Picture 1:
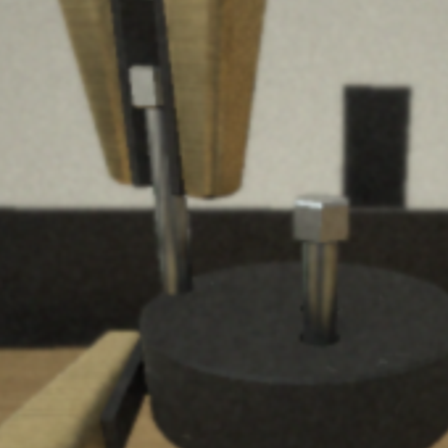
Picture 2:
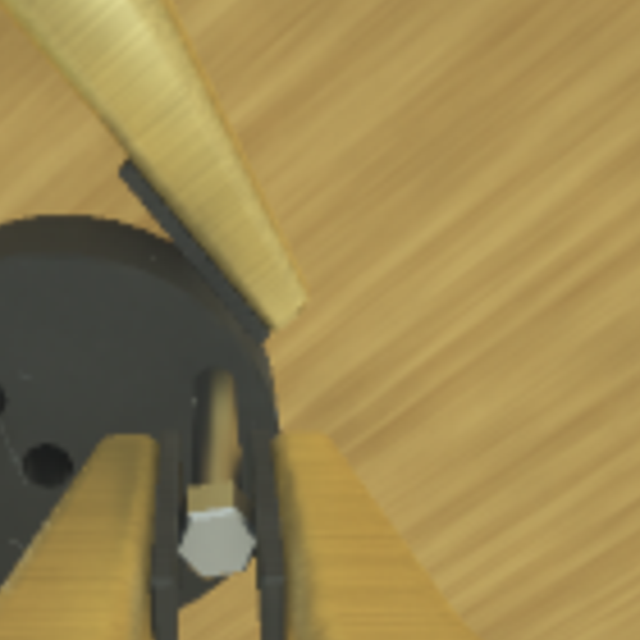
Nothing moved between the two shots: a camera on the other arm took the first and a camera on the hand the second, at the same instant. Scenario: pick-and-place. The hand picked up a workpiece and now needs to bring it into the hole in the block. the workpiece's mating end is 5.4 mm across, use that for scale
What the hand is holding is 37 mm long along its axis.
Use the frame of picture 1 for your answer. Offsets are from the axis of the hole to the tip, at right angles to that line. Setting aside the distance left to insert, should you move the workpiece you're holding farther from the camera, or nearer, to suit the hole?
Nearer
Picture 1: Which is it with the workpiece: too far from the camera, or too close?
Too far from the camera, 6.7 mm.
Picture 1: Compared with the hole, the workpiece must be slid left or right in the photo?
Right
